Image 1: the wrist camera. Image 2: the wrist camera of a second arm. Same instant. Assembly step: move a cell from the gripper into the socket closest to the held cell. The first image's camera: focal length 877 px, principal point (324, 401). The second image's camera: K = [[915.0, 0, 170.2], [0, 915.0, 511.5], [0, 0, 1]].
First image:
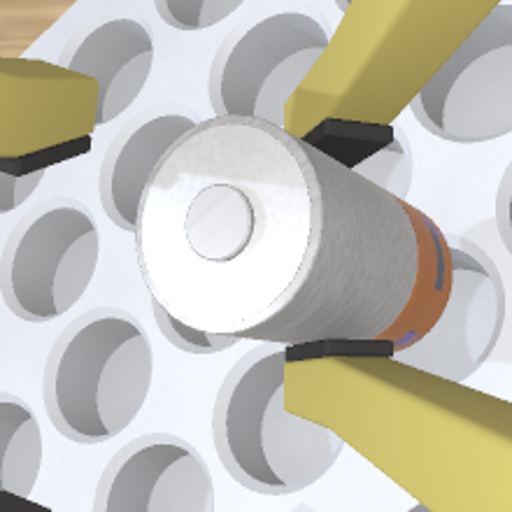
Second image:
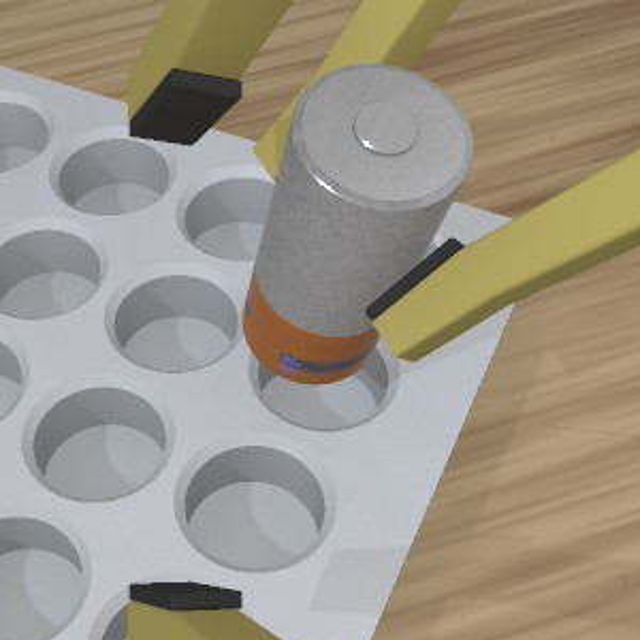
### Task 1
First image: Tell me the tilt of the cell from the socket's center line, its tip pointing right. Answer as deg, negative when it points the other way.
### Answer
-1

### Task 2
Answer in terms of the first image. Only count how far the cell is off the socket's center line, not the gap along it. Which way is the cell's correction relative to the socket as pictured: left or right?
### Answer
Right

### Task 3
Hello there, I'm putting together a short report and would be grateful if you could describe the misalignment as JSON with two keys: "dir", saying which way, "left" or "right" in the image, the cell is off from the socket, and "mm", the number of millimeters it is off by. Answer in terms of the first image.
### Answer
{"dir": "left", "mm": 2.9}

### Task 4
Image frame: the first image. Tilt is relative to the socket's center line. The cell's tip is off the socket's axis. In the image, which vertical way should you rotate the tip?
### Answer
Down

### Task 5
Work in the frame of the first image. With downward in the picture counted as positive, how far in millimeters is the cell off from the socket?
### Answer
-2.9 mm

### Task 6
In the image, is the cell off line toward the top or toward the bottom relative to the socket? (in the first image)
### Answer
Toward the top
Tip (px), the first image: (379, 278)
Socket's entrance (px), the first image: (422, 312)
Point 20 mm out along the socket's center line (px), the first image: (378, 278)
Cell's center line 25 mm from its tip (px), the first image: (315, 256)
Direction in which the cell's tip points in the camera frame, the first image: [0.43, 0.00, 0.90]
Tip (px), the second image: (309, 325)
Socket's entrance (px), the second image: (323, 368)
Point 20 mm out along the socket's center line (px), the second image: (334, 301)
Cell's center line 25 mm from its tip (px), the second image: (340, 243)
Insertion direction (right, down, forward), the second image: [0.05, 0.48, 0.87]
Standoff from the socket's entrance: 12.6 mm
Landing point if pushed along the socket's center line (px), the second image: (303, 366)
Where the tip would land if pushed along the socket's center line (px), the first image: (406, 299)

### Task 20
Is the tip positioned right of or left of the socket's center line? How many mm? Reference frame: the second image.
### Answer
Left, 4.1 mm
